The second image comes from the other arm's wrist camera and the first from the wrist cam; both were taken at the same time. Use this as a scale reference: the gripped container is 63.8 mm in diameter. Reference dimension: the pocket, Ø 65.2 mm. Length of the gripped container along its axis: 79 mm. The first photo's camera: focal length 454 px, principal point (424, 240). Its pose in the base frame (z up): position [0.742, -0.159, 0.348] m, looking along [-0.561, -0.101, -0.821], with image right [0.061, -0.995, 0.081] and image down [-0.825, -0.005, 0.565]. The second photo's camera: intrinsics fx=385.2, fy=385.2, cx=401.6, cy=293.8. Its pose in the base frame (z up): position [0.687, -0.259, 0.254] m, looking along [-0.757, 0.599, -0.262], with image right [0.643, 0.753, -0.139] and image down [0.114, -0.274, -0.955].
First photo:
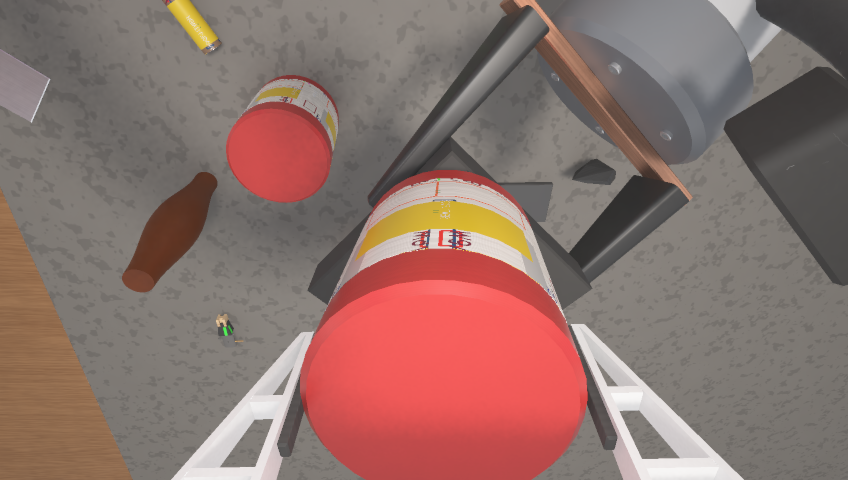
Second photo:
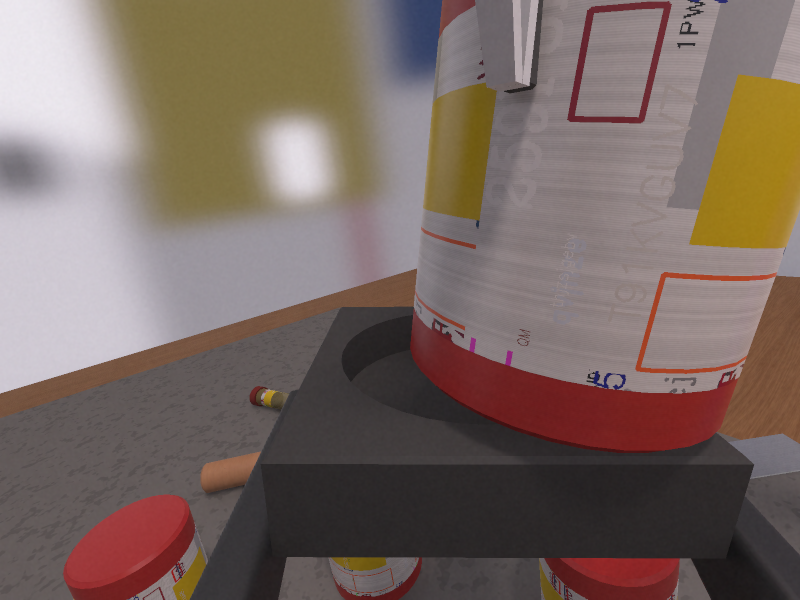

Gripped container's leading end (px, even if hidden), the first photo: (447, 250)
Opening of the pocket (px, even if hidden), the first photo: (449, 294)
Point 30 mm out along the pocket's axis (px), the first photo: (453, 344)
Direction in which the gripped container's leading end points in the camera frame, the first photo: [0.07, -0.42, 0.90]
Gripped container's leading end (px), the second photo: (546, 365)
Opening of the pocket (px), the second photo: (462, 351)
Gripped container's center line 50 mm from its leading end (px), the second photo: (594, 133)
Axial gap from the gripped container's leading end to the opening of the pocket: 3.5 mm
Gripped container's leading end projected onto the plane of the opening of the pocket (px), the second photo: (545, 378)
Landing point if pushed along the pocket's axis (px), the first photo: (446, 245)
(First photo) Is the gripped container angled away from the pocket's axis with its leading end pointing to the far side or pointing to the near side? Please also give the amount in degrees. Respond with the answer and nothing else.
Far side, 3.6°
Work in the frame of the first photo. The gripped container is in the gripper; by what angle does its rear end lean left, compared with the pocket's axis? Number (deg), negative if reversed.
+3.3
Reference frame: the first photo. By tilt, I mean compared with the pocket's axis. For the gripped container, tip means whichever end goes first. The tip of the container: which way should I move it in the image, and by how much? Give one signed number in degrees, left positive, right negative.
3.3°
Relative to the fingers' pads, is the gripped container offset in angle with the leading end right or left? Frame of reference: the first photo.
Right
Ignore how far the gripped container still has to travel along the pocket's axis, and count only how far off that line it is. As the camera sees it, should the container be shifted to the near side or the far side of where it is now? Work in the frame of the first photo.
the far side
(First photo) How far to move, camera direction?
22.8 mm away from the camera.
